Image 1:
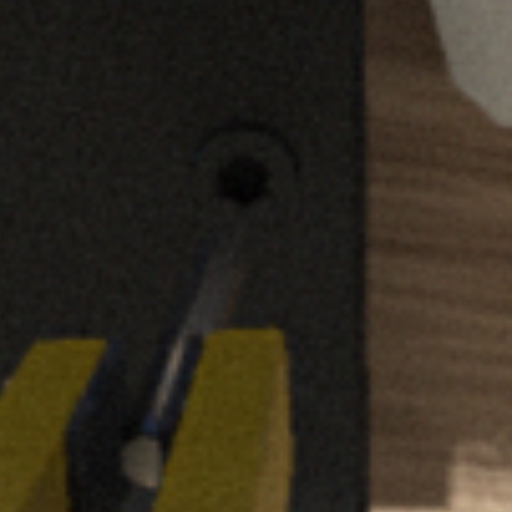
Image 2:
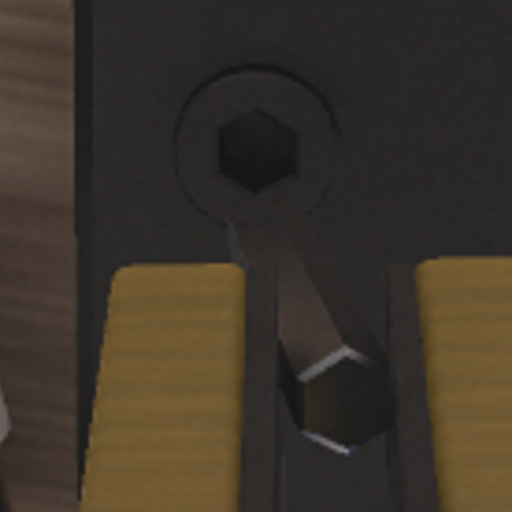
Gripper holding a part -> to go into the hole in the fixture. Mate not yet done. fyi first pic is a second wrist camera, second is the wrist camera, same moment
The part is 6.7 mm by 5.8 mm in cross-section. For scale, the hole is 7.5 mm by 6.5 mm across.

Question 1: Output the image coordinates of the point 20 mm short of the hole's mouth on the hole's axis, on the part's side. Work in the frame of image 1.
(235, 249)
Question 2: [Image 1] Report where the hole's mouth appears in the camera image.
(243, 183)
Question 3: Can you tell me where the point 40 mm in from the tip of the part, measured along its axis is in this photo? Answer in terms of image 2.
(343, 395)
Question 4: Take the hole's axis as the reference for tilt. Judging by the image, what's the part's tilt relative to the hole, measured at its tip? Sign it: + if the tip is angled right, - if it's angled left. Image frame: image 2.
-7°
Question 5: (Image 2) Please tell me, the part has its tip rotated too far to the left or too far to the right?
Too far to the left.
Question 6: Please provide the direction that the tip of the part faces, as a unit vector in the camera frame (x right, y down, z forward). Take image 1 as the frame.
[0.12, -0.27, 0.95]
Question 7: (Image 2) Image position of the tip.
(265, 229)
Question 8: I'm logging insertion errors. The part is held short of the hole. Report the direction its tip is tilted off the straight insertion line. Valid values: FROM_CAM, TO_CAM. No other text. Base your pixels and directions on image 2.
FROM_CAM
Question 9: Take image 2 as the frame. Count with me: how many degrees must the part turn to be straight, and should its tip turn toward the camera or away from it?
5 degrees, toward the camera.
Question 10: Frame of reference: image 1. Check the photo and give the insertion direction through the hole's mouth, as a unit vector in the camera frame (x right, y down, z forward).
[-0.01, -0.20, 0.98]
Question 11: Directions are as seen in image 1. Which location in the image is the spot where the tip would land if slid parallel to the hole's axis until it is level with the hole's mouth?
(235, 183)
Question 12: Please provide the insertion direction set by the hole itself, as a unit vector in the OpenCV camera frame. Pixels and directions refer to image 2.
[-0.02, -0.31, 0.95]
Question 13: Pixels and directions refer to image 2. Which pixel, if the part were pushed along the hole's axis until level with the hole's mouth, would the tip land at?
(268, 155)
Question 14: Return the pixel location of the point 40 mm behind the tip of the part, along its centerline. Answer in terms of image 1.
(149, 452)
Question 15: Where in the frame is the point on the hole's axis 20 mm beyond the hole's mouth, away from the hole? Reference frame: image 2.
(250, 226)
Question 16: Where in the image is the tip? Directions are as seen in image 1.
(225, 251)
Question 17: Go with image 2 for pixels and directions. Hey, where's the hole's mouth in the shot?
(255, 154)
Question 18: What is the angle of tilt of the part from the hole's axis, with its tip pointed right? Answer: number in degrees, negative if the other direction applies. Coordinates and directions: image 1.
7
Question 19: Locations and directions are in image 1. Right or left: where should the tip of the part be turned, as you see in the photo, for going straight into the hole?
left
